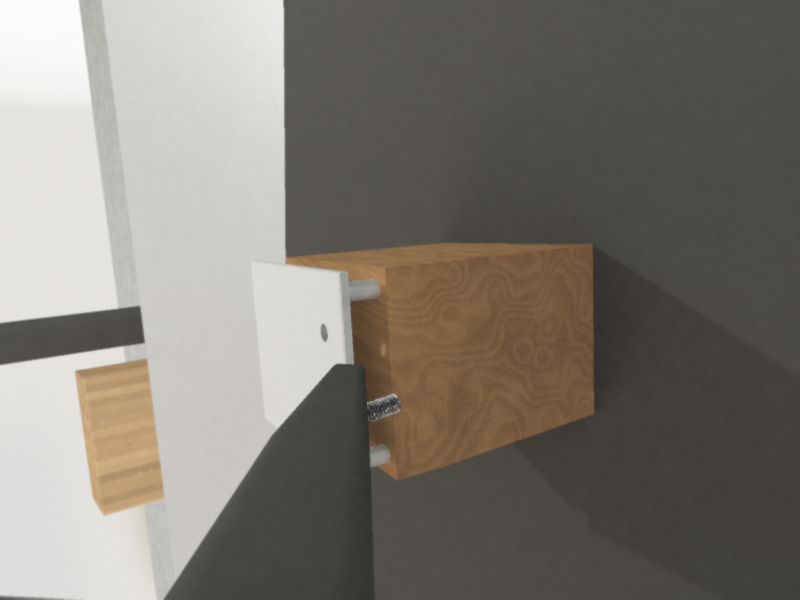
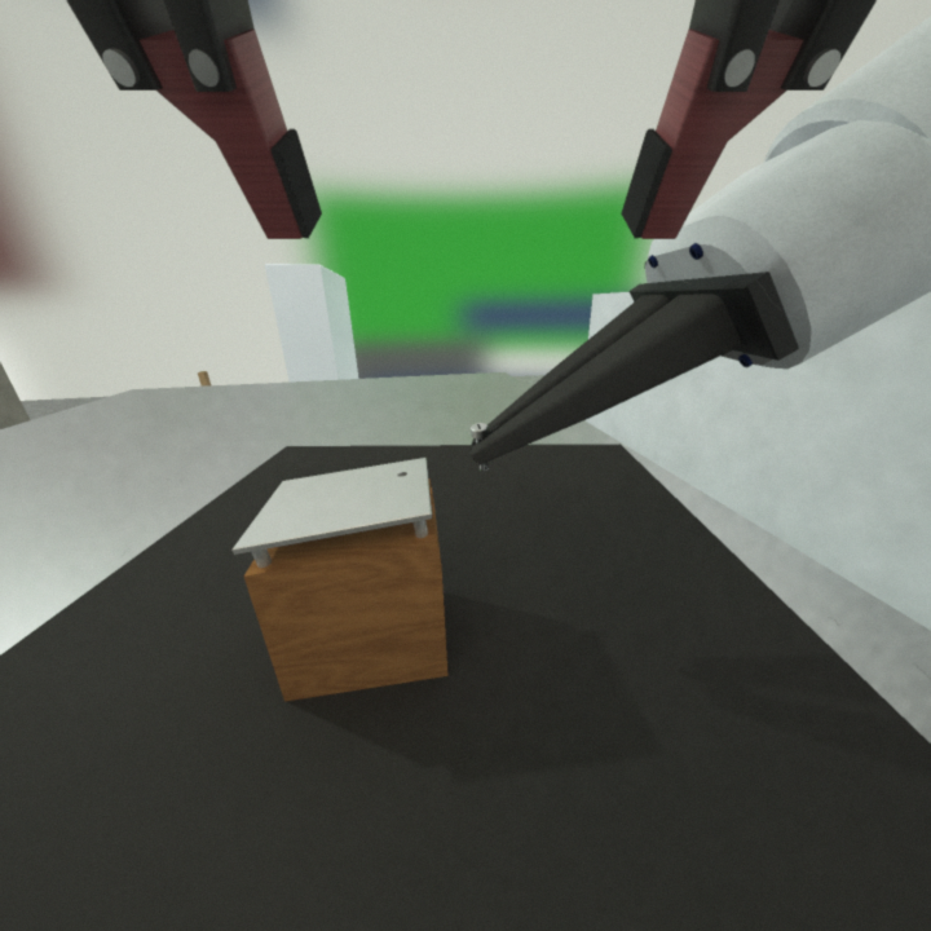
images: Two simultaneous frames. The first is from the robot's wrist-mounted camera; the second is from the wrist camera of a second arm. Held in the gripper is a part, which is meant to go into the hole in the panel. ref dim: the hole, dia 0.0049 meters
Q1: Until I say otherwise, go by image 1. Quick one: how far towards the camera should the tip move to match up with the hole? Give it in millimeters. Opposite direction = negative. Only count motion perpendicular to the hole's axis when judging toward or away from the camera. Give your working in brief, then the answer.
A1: Image 1: tip at [396, 402], hole at [324, 332]
Image 2: tip at [484, 468], hole at [402, 474]
Let g be the gap along the axis, d the offset away from image 1's camera, and s the offset downward in image 1
s ≈ 18.8 mm
In image 1 it looks -12.8 mm out along the axis: 0.93 g + 0.37 d - 0.02 s = -12.8
In image 2 it looks 36.9 mm across the axis (right is positive): -0.99 d + 0.15 s = 36.9
Solving: g = 0.3 mm, d = -34.4 mm
Answer: -34.4
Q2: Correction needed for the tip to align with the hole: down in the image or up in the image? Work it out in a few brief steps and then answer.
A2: Tip at [396, 402], hole at [324, 332]
Gap along the axis ≈ 0.4 mm
Pushed straight in, it lands at [398, 402]
Its miss has a component of 80.4 px down in the image
Scale that way ≈ 4.28 px/mm
Offset = 80.4 / 4.28 = 18.8 mm
Answer: up
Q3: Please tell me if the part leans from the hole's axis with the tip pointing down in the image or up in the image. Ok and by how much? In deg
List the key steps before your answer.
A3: Tip at [396, 402]
10 mm back along its center line: [353, 417]
If it were straight, that would be at [353, 412]
The difference has a component of 5.9 px down in the image
At about 4.98 px/mm, that's 5.9 / 4.98 = 1.2 mm
Its tail end leans asin(1.2 / 10) = 7° that way, so its tip points up in the image
Answer: up, 7°
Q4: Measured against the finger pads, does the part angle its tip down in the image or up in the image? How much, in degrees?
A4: up, 8°
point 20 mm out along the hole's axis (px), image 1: [247, 344]
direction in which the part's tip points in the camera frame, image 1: [0.86, -0.25, 0.44]
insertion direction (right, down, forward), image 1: [0.86, -0.12, 0.49]
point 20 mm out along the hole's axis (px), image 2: [394, 435]
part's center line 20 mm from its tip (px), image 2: [479, 430]
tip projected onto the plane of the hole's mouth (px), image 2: [484, 469]
